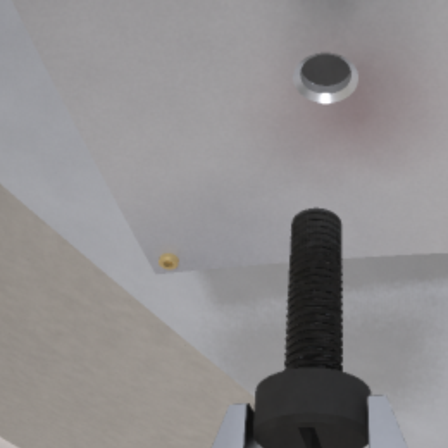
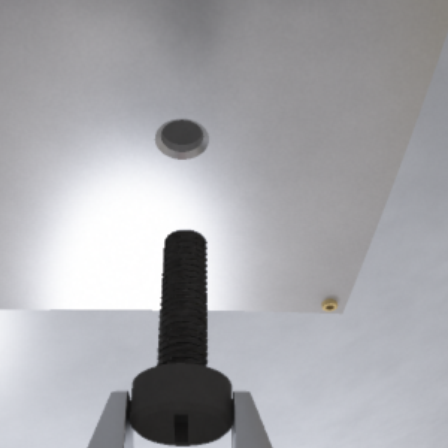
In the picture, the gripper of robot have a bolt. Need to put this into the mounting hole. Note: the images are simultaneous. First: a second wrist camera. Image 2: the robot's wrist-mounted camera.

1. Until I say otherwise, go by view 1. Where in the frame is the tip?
(316, 223)
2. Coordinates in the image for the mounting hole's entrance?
(325, 78)
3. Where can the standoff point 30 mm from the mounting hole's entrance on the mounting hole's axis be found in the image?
(323, 194)
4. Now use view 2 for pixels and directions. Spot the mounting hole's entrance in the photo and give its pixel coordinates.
(182, 139)
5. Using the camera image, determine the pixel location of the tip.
(185, 242)
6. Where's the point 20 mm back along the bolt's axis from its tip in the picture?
(183, 336)
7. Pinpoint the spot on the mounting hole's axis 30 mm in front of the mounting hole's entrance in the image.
(178, 239)
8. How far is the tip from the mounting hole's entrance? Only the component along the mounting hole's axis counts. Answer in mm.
33 mm
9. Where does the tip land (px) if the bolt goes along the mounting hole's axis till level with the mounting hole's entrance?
(188, 129)
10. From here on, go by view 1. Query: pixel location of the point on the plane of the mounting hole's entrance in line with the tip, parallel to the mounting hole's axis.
(320, 91)
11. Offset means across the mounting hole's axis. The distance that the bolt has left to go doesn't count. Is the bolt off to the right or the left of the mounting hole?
It's off to the left.
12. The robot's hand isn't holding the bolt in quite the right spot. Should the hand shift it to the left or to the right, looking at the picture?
It should shift it to the right.
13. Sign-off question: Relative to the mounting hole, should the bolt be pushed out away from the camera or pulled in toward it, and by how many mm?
In toward the camera, 3 mm
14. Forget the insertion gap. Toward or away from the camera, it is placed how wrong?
Too far away from the camera
